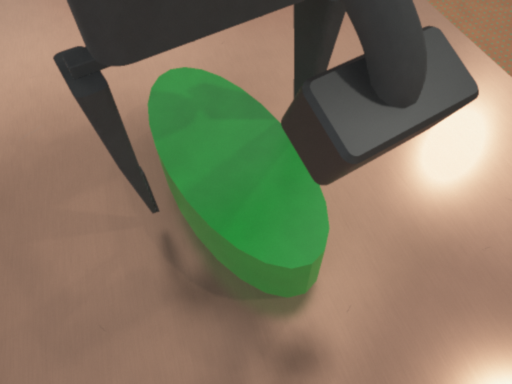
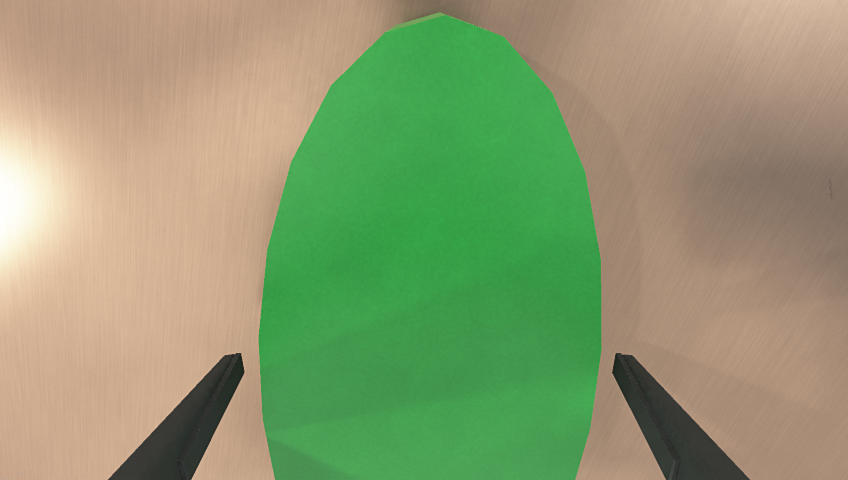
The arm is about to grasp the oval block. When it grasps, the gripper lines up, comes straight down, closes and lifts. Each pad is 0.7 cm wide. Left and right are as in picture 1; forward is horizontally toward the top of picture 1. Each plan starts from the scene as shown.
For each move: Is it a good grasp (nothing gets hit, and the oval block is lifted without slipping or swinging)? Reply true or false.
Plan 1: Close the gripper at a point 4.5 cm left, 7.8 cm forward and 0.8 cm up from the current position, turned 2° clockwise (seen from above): false
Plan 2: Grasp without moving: true
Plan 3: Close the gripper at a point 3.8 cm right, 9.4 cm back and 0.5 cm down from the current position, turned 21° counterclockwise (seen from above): false
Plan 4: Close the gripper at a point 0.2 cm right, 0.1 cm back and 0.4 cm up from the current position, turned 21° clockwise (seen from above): true
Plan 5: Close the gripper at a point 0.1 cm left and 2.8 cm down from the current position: false
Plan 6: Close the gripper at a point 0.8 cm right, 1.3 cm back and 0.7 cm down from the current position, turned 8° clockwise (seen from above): true
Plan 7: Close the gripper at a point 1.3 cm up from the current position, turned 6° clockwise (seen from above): true
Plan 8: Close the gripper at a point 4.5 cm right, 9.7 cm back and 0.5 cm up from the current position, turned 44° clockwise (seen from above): false
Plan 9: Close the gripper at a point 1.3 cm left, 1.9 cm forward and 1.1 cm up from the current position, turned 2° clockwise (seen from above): true
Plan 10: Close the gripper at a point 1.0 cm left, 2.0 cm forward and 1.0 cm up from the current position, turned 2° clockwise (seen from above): true
